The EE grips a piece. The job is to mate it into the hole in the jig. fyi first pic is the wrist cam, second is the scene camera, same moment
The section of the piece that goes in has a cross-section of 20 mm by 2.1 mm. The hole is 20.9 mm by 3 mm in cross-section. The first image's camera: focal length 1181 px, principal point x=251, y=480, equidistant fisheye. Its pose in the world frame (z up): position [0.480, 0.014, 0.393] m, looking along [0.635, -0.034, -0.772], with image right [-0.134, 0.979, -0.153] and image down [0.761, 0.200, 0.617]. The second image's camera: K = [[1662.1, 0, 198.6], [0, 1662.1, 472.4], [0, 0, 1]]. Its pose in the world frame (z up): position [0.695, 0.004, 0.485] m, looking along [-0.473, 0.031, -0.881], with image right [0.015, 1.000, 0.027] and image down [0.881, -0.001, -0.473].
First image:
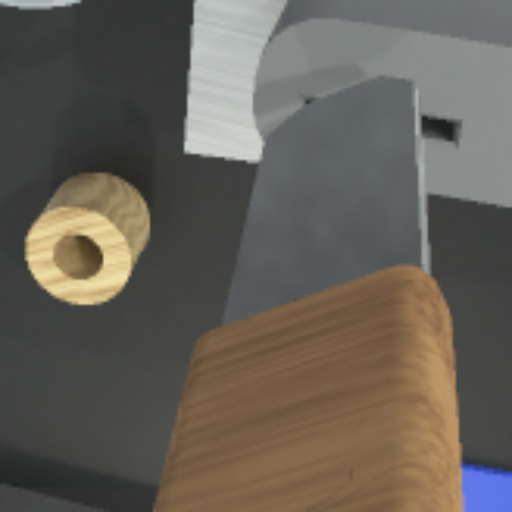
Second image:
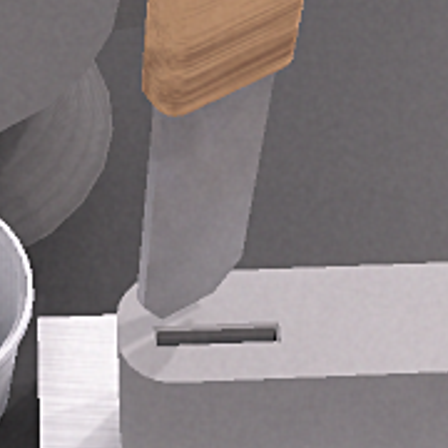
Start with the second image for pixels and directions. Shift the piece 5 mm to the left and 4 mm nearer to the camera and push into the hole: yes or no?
No. That move goes the wrong way. Swing the piece's tail end 3° to the left, pivoting on its tip. Turn it 30° clockwise, as seen from its tail end. Move the piece 5 mm to the right and 4 mm nearer to the camera. Then push it straight in.
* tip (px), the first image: x=343, y=93
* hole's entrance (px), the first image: x=378, y=121
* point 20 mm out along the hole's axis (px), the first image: x=368, y=180
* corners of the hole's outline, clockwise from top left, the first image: x=303, y=99, x=457, y=123, x=453, y=143, x=300, y=119
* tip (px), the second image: x=186, y=303
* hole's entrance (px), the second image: x=216, y=334
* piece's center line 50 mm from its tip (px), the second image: x=211, y=114
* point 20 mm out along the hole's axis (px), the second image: x=220, y=267
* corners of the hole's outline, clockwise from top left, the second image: x=155, y=329, x=275, y=325, x=277, y=339, x=156, y=344
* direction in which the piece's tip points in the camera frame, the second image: [-0.08, 0.46, 0.88]
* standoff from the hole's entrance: 3 mm
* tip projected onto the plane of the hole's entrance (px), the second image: x=185, y=314
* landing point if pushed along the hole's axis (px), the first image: x=345, y=85
